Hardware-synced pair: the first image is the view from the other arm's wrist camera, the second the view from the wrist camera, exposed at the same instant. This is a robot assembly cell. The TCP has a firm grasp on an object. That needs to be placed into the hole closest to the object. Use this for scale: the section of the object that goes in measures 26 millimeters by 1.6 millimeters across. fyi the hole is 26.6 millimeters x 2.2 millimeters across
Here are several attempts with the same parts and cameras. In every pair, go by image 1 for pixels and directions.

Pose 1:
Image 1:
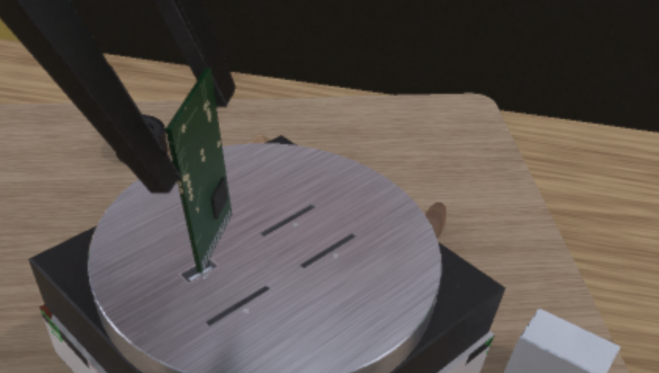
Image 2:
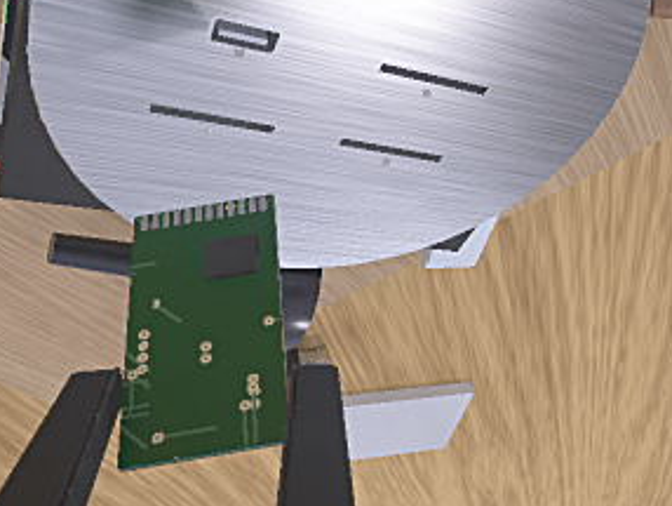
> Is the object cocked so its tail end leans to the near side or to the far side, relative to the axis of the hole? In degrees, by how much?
near side, 3°
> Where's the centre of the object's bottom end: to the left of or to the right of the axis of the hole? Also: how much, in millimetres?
left, 6.3 mm
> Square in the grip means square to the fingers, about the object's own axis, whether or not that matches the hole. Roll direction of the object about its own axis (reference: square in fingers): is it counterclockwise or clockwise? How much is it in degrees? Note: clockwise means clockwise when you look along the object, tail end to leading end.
counterclockwise, 6°
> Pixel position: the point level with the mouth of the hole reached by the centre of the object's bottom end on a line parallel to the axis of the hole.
(220, 306)

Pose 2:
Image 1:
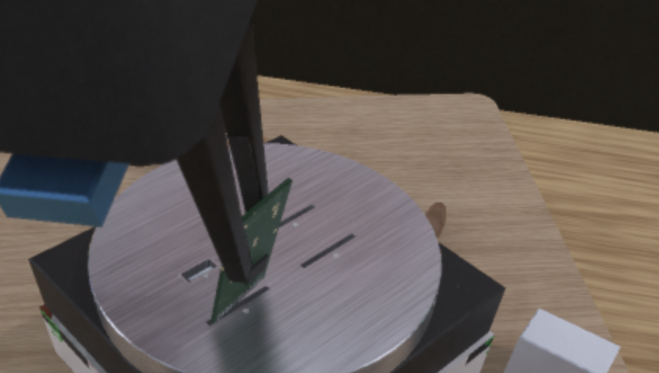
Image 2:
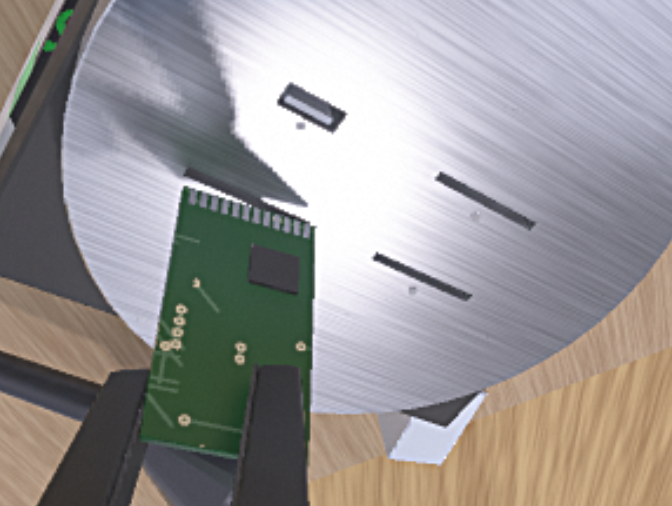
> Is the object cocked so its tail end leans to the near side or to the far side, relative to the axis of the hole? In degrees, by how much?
near side, 13°
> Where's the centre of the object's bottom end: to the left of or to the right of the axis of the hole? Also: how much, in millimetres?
left, 0.1 mm
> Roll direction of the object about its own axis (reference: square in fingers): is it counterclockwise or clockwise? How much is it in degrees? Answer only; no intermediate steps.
clockwise, 27°
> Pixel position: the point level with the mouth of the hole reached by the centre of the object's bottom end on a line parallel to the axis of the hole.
(238, 305)

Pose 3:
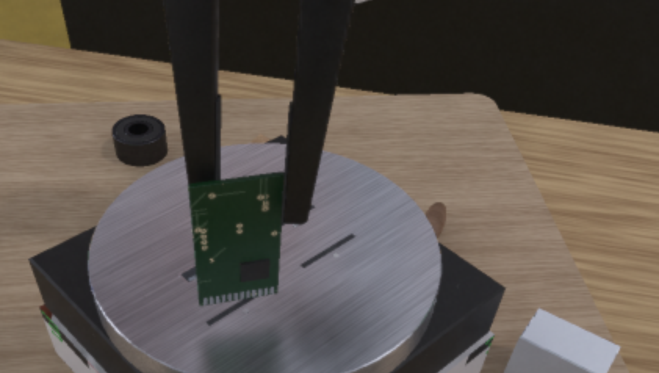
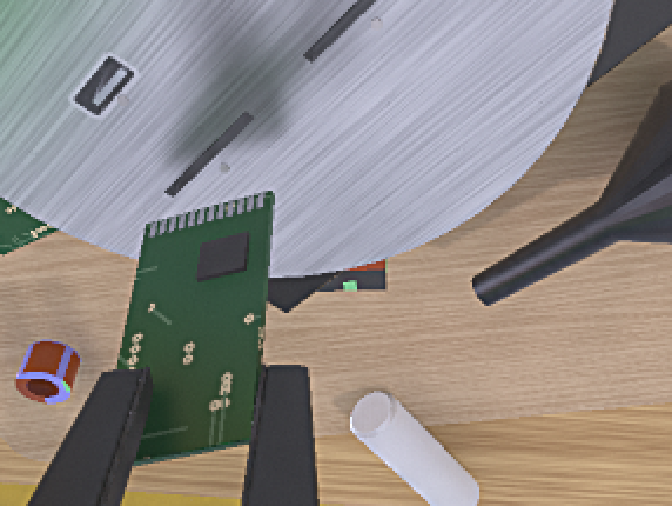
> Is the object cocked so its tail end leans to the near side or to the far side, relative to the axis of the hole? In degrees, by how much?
near side, 5°
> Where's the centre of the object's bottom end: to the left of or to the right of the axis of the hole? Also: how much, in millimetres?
right, 0.1 mm
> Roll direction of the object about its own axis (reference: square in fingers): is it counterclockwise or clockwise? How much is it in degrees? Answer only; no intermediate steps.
counterclockwise, 19°
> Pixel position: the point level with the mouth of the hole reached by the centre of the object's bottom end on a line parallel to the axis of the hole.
(239, 317)

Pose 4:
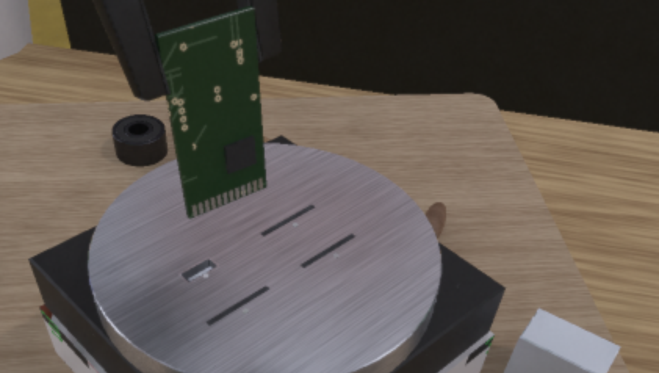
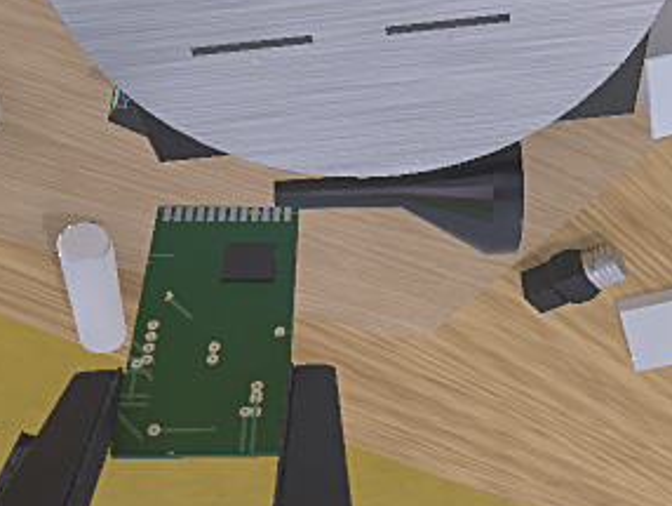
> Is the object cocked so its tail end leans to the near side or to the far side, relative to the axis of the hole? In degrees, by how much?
far side, 4°
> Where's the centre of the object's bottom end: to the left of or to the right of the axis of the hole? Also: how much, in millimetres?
left, 1.8 mm
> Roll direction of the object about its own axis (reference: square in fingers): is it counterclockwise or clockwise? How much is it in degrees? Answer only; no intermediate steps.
clockwise, 2°
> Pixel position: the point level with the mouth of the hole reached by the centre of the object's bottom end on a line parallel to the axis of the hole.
(233, 308)

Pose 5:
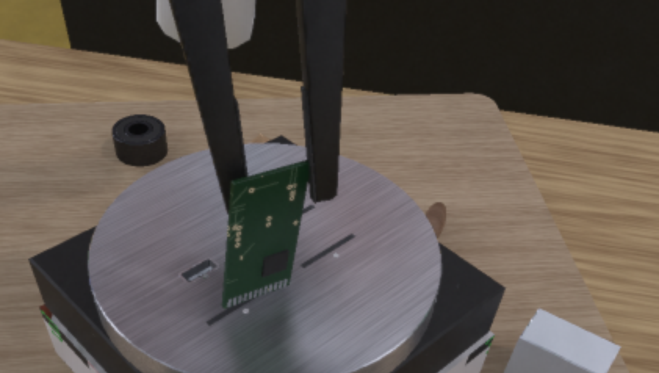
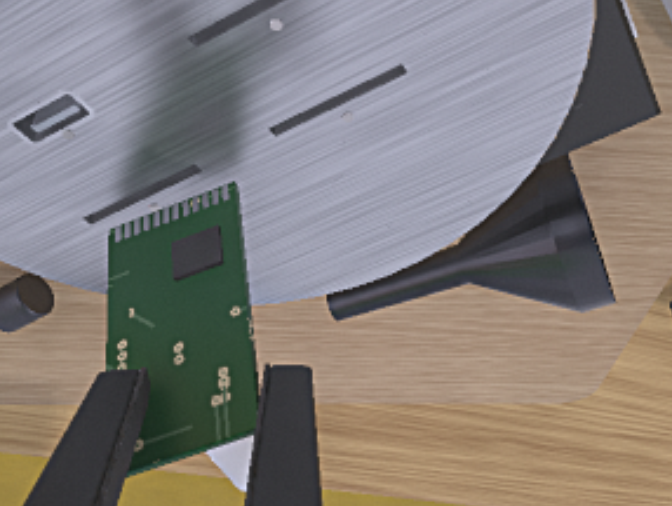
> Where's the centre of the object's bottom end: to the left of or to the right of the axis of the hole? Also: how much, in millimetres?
right, 6.1 mm
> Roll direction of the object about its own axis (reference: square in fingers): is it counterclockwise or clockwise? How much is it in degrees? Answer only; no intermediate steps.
counterclockwise, 19°
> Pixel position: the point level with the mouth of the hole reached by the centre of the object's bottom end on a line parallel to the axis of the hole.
(256, 302)
